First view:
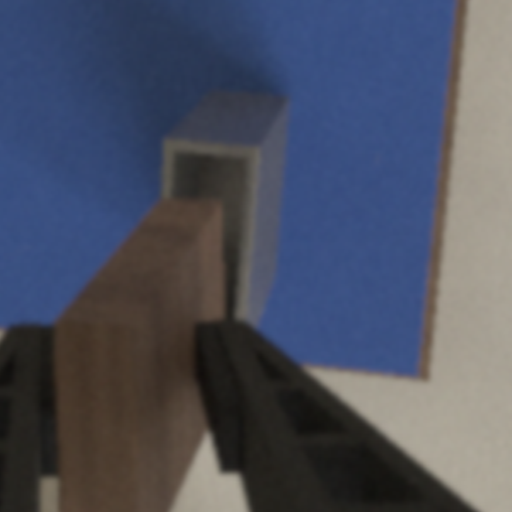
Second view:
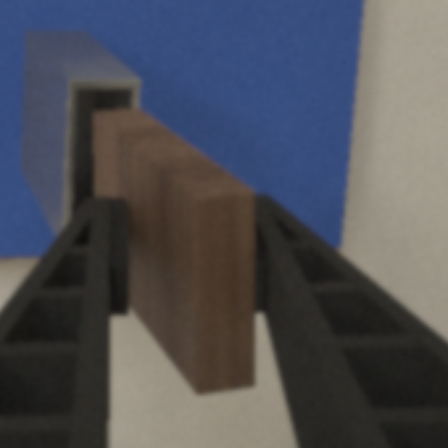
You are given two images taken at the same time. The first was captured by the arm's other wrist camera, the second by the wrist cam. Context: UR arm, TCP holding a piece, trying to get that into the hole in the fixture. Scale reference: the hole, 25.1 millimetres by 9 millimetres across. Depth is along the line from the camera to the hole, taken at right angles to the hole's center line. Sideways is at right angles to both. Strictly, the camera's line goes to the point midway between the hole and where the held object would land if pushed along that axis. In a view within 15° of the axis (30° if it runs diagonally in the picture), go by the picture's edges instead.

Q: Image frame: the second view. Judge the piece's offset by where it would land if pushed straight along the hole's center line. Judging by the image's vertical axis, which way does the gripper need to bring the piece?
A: Down
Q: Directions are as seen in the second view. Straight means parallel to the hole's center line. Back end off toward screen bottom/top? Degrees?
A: Toward screen top, 2°
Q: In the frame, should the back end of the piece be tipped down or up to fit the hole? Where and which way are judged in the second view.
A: down
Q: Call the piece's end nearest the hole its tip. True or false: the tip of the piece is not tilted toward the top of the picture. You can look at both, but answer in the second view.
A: True
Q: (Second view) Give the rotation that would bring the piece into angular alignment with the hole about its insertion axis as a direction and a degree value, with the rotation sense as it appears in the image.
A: clockwise 4 deg
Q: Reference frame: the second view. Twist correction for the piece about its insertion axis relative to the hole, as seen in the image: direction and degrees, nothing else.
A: clockwise 4°
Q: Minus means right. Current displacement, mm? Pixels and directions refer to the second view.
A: 1 mm
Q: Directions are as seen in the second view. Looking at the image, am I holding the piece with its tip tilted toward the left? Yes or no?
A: Yes
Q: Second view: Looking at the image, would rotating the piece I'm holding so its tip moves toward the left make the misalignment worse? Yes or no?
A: Yes
